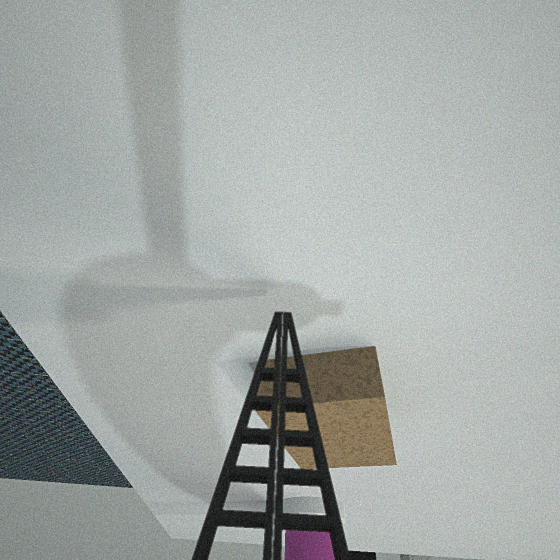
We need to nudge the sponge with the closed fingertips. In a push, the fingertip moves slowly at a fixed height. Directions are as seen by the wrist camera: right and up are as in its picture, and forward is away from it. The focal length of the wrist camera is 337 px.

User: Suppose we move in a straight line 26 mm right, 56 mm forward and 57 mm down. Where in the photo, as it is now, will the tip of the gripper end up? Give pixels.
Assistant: (325, 398)

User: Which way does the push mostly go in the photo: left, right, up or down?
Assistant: down

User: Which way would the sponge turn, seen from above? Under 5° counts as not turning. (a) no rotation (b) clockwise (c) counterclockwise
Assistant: a

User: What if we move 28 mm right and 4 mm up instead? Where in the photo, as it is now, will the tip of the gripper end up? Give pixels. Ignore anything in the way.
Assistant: (344, 305)
